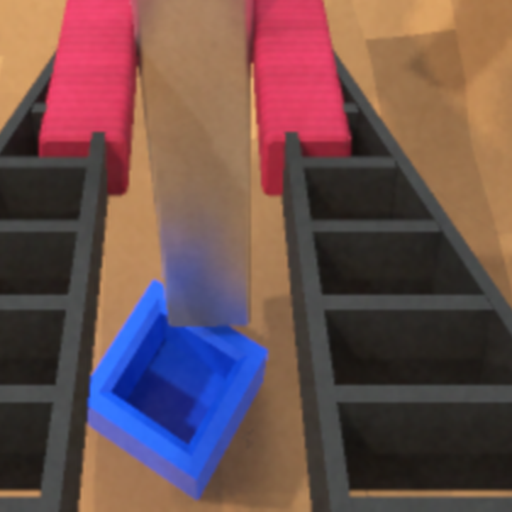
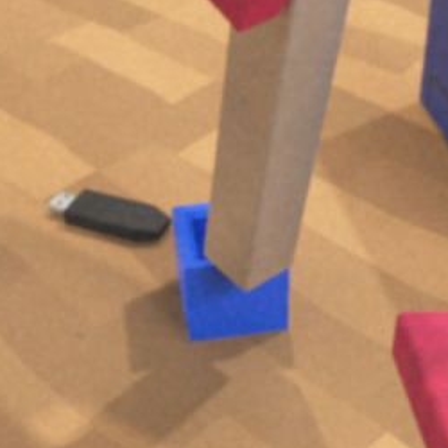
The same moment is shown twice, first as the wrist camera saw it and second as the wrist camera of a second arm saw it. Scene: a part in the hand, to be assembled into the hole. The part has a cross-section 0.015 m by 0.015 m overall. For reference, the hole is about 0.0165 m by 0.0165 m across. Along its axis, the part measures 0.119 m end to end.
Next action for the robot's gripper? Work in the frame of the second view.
Tilt the part's rear end 7 deg left and 7 deg to the far side, pivoting on its lower end. Roll it 32 deg clockwise, as seen from its rear end. Move the part 4.4 mm left and 15.1 mm to the far side. Then guide it straight in.
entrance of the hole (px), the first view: (173, 374)
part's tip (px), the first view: (209, 286)
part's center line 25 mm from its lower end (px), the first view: (205, 215)
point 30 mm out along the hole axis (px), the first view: (168, 326)
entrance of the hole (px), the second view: (228, 230)
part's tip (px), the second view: (248, 258)
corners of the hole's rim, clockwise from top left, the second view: (190, 214), (255, 206), (268, 247), (199, 256)
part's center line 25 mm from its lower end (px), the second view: (261, 174)
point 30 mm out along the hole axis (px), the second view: (224, 123)
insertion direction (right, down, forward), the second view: [0.07, 0.77, 0.64]
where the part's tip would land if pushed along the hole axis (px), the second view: (248, 270)
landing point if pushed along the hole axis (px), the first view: (209, 292)
